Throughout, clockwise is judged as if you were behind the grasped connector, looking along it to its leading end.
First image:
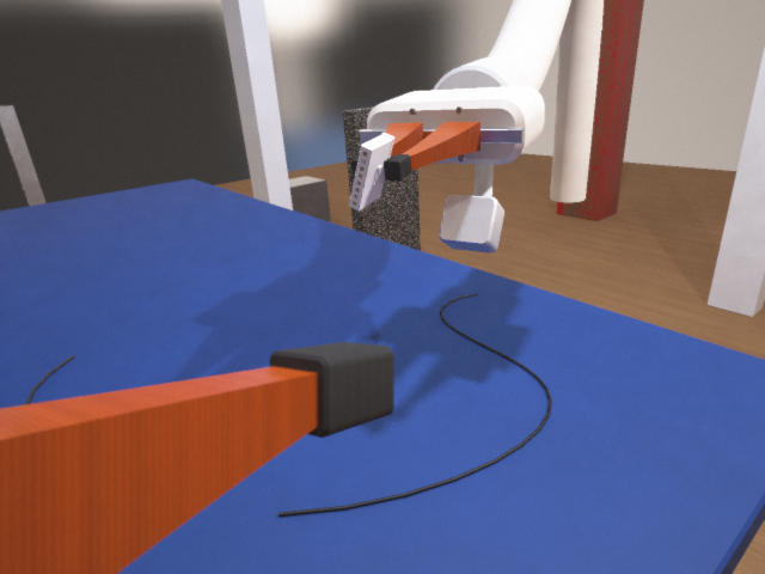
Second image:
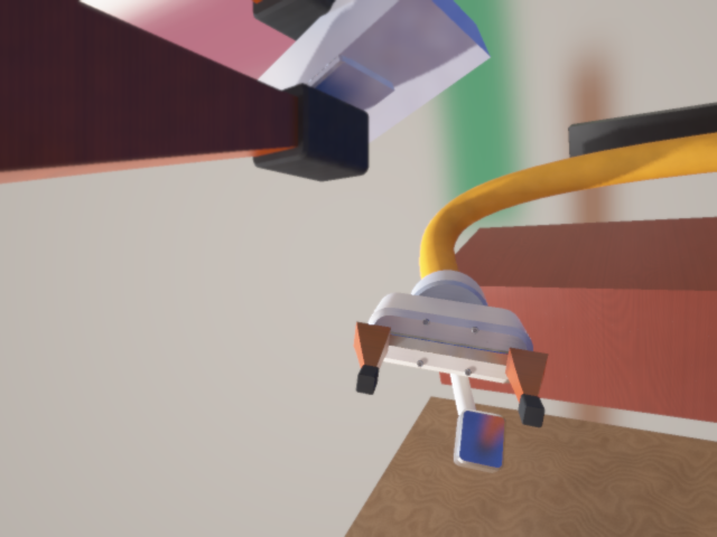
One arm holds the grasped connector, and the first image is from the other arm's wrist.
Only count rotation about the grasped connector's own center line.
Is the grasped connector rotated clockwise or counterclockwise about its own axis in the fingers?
Counterclockwise

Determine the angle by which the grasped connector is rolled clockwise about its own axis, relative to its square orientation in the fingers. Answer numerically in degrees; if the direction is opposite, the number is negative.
-22
